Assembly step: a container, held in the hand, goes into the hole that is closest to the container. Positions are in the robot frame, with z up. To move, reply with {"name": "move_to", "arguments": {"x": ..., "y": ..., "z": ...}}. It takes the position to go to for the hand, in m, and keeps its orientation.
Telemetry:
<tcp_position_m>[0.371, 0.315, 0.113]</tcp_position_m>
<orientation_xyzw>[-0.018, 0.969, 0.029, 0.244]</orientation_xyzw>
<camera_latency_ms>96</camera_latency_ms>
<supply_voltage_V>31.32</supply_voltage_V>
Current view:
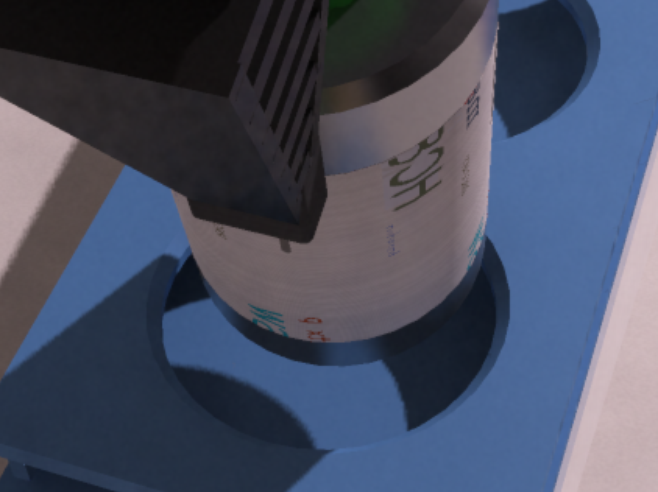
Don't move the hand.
{"name": "move_to", "arguments": {"x": 0.371, "y": 0.315, "z": 0.113}}

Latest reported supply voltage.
31.32 V
